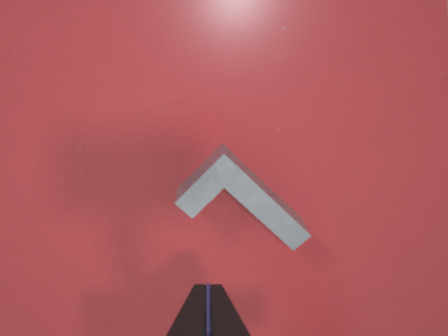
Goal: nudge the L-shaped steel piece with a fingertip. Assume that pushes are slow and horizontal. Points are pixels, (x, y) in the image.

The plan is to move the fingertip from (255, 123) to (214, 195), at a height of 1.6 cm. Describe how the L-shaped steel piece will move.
It slides, and turns counterclockwise by about 40° (seen from above).
